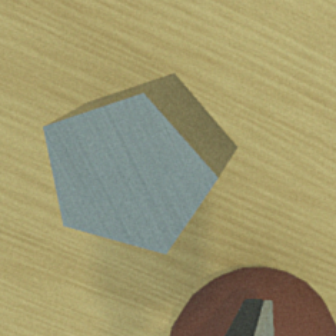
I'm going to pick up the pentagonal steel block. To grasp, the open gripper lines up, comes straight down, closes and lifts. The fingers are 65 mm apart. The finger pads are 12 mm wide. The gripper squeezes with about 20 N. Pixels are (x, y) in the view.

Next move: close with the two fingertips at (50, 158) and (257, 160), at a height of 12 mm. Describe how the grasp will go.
It's held firmly, and lifts cleanly.
